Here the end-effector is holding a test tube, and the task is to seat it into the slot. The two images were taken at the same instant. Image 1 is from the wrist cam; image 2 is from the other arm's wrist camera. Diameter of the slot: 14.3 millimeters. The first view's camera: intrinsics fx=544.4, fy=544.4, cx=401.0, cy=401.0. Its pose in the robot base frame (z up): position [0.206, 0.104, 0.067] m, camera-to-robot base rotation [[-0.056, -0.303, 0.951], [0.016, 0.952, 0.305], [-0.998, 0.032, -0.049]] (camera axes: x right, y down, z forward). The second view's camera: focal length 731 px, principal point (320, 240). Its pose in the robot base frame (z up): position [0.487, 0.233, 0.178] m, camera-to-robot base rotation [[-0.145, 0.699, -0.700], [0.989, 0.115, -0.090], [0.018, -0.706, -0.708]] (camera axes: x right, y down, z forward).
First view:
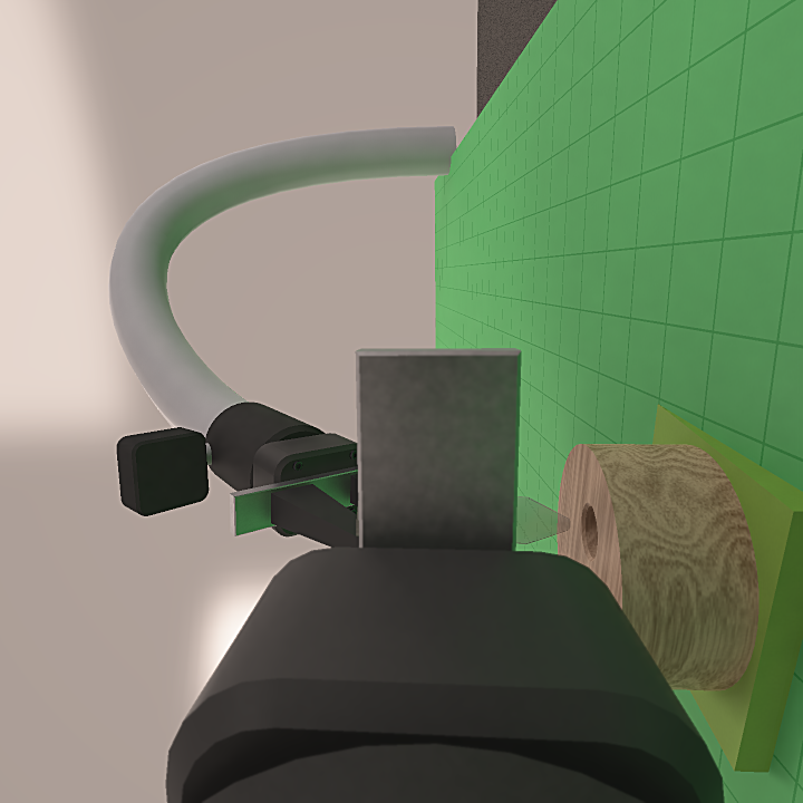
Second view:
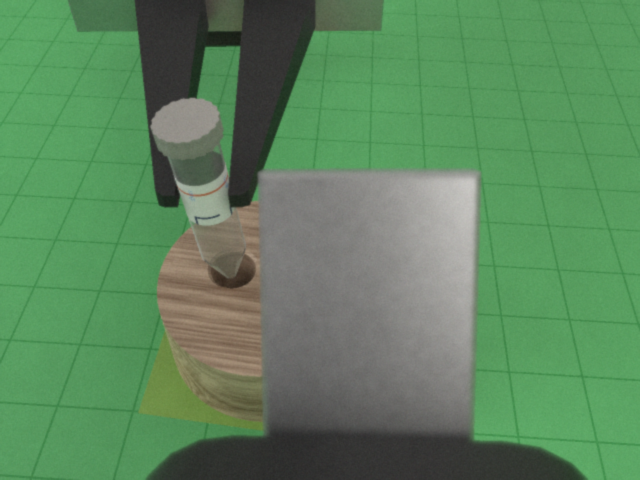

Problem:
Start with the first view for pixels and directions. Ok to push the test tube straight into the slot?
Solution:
No. Tilt the test tube's rear end 4 degrees toward the bottom of the picture and 4 degrees away from the viewer, pivoting on its tip. Move the test tube 2.0 mm toward the bottom of the picture and 5.1 mm toward the viewer. Then guide it straight in.
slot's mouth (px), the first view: (589, 531)
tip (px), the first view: (568, 524)
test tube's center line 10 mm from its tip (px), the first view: (534, 521)
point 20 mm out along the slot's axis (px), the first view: (516, 530)
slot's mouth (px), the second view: (233, 268)
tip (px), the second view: (230, 274)
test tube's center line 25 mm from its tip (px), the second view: (214, 219)
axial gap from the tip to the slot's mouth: 4.3 mm
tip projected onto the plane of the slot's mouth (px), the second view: (232, 282)
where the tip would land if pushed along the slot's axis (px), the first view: (583, 524)

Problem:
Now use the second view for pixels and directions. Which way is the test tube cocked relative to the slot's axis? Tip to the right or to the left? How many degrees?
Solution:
5 degrees right
